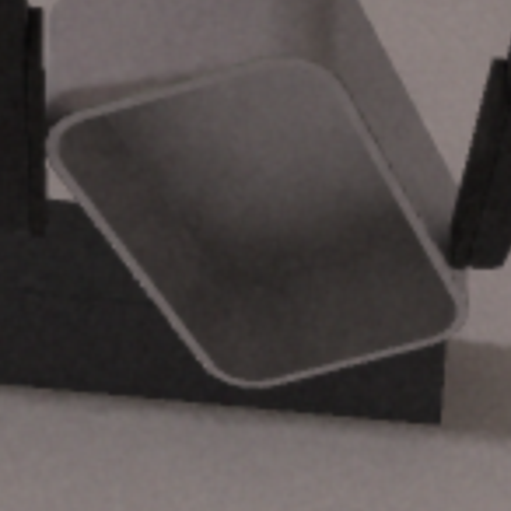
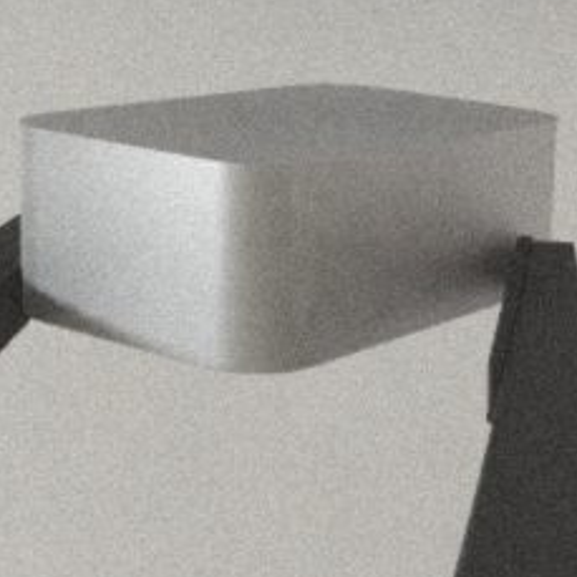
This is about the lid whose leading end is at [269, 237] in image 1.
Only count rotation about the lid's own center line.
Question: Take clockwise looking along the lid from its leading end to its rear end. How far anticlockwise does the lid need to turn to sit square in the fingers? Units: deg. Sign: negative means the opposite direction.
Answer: -29
